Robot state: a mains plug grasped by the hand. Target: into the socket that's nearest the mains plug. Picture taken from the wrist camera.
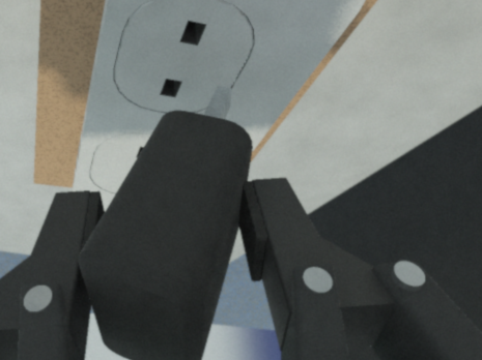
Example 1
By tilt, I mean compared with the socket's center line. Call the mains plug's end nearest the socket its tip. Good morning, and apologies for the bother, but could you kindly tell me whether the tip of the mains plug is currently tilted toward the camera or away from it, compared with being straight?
Away

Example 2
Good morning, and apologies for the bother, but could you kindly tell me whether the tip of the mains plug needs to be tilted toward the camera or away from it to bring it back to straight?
Toward

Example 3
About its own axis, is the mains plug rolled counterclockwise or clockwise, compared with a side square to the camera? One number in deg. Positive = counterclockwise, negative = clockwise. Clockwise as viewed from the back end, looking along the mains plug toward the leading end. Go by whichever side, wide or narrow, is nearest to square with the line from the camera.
+13

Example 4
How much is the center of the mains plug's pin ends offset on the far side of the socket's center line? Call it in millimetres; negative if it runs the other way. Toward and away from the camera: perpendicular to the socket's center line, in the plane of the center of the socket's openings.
+14.4

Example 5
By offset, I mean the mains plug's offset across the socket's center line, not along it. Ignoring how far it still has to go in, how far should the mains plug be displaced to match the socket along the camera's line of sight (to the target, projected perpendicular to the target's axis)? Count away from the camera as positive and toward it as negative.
-14.4 mm

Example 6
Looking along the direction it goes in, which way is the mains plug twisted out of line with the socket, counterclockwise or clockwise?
It's twisted 19° counterclockwise out of line.

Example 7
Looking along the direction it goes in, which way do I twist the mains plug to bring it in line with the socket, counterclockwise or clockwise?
Twist it 19° clockwise.

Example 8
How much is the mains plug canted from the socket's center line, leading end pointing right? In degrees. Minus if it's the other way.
+20

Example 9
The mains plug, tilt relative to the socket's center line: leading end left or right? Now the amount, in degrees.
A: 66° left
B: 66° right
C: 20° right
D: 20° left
C
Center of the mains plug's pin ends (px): (222, 125)
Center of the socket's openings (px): (181, 62)
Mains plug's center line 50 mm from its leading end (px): (159, 276)
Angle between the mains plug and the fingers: 23°
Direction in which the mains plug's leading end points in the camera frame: [0.35, -0.60, 0.72]

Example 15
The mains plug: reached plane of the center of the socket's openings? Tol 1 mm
No
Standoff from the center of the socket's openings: 13.1 mm
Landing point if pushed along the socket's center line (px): (217, 92)
